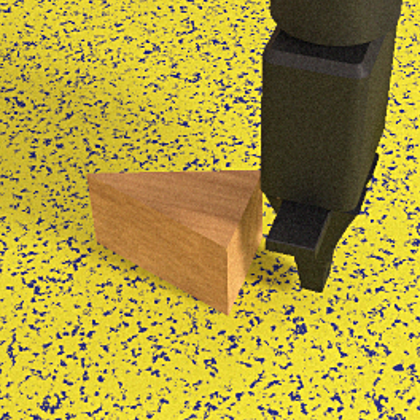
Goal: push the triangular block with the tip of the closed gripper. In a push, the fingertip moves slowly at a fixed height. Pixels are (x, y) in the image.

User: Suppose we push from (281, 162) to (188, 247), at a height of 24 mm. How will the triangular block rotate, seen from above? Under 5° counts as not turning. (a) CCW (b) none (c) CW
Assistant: c
